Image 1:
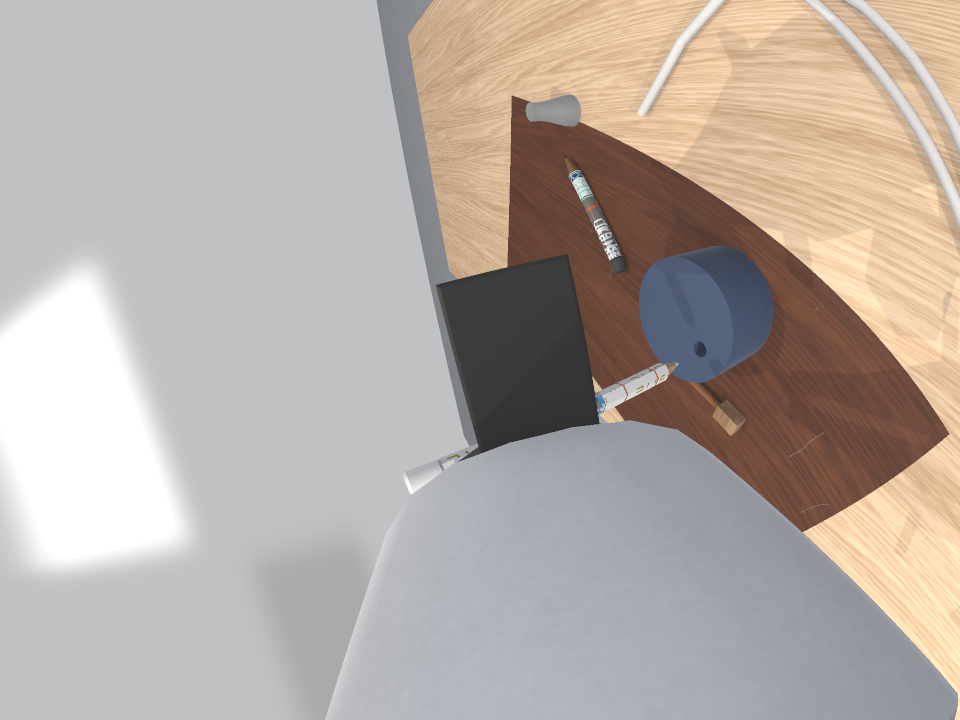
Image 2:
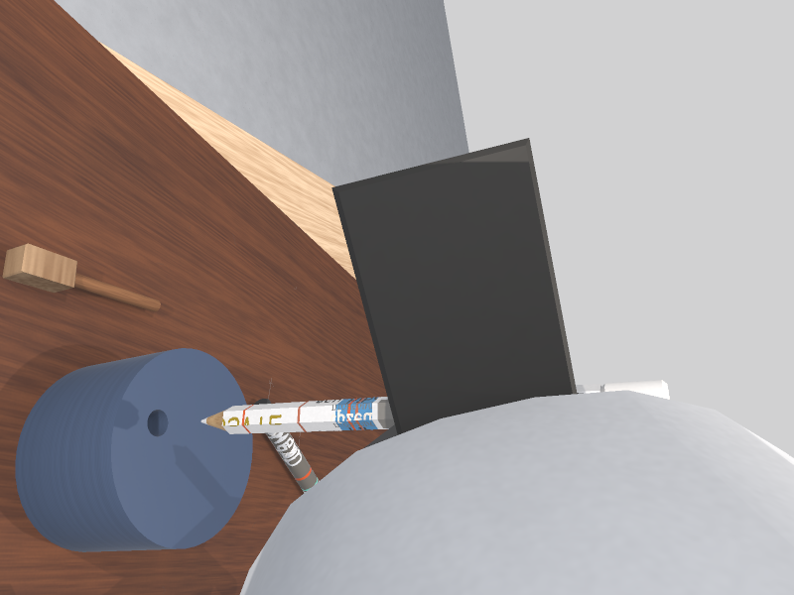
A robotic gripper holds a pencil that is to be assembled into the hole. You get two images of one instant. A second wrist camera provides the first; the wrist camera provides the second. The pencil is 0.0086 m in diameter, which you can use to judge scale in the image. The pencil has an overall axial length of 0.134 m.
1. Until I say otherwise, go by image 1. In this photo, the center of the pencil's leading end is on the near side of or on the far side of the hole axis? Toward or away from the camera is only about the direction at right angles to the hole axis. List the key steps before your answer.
Image 1: leading end at (678, 363), hole at (699, 349)
Image 2: leading end at (202, 421), hole at (157, 422)
Let g be the gap along the axis, d the offset away from image 1's camera, and s the offset downward in image 1
s ≈ 1.4 mm
In image 1 it looks 12.8 mm out along the axis: 0.7 g + 0.71 d = 12.8
In image 2 it looks 1.4 mm across the axis (down is positive): -0.74 d - 0.67 s = 1.4
Solving: g = 21.5 mm, d = -3.2 mm
So: Near side
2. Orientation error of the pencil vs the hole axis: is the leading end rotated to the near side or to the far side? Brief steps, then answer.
If it were straight, the pencil would be seen about 48° from end-on
It's seen about 43° from end-on
Its rear end leans 48 - 43 = 5° to the near side, so its leading end points to the far side
So: Far side
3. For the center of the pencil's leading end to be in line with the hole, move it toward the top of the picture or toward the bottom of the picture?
Up
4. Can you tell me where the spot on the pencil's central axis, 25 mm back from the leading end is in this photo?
(644, 380)
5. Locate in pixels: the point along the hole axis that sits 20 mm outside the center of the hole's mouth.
(675, 361)
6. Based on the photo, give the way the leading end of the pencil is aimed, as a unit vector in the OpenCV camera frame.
[0.89, -0.30, 0.33]
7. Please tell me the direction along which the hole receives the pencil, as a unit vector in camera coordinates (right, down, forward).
[0.92, -0.31, 0.24]
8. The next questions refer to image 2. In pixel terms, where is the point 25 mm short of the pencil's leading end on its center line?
(264, 418)
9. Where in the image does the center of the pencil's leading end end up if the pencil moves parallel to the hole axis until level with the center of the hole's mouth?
(150, 428)
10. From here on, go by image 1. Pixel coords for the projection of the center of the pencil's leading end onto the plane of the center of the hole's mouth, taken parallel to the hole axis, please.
(704, 349)
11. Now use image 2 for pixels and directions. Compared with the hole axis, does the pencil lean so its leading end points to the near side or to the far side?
Far side
